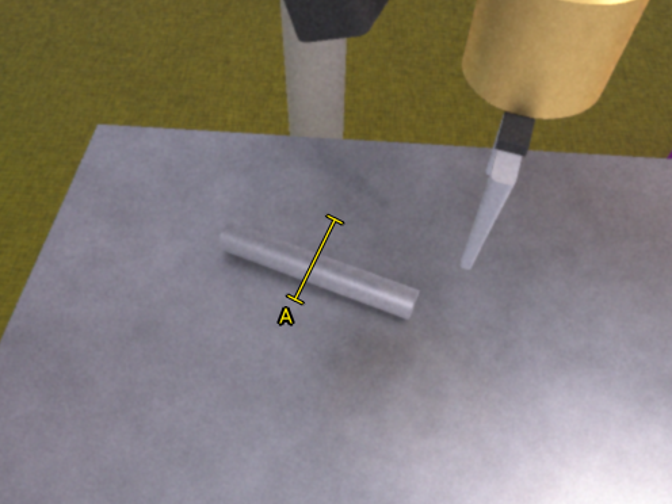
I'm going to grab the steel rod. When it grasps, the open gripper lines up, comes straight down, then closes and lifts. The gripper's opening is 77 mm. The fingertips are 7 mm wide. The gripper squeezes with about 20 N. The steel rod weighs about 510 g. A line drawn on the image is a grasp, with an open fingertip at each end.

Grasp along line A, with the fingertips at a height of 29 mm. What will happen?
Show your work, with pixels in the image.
Open fingertips: (295, 299) and (334, 219)
Way in: clear.
Between the pads: nothing. They close 6 mm short of it.
Answer: The fingers miss it, and close on air.
